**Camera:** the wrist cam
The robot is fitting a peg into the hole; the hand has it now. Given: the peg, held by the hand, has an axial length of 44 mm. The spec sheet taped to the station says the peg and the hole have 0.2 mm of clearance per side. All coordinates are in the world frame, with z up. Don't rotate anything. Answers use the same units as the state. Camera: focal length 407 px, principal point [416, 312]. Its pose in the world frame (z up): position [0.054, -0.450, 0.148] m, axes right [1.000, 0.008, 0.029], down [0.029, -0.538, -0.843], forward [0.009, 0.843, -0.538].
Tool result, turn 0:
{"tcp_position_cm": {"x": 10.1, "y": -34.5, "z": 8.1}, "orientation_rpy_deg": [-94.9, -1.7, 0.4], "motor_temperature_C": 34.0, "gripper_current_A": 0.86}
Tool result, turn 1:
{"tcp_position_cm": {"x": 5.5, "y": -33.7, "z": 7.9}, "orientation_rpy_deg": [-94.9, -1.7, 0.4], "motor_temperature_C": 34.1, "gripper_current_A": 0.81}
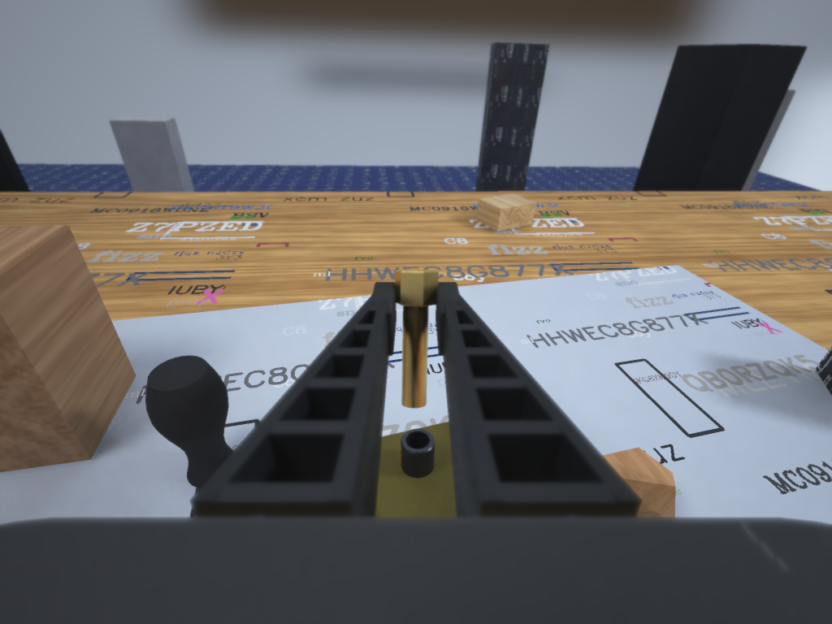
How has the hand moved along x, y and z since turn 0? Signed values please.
{"x": -4.6, "y": 0.8, "z": -0.2}
